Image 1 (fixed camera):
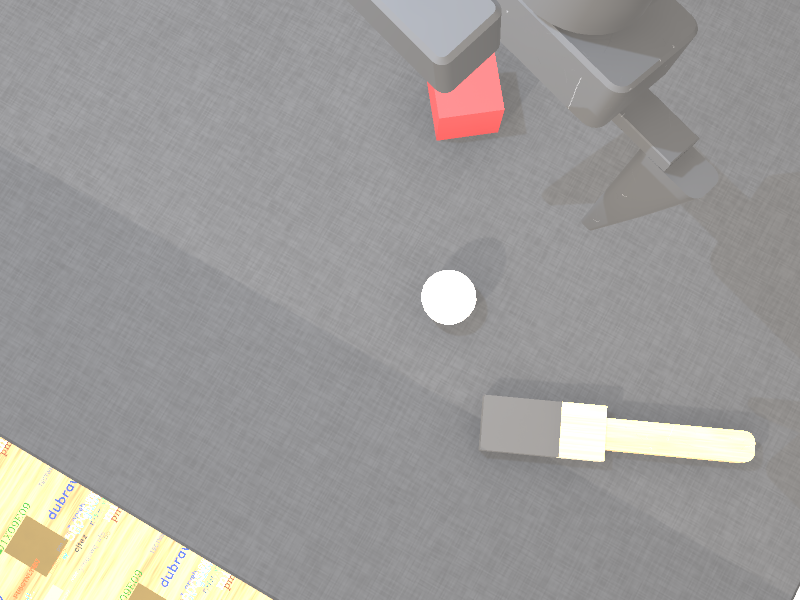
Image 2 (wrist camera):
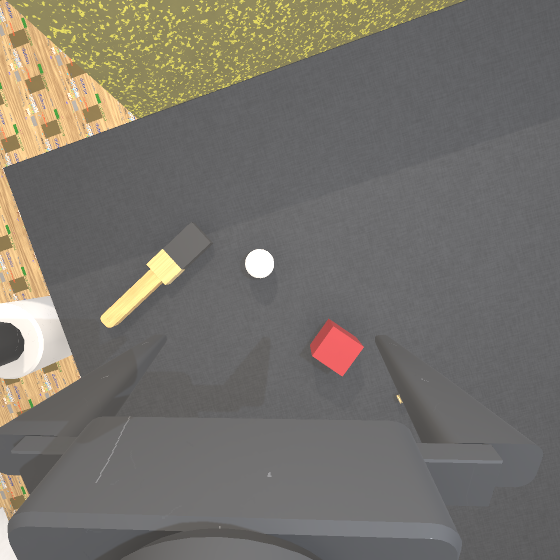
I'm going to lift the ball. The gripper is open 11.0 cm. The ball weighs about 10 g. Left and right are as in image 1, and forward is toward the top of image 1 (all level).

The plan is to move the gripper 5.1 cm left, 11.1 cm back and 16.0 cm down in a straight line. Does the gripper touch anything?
No
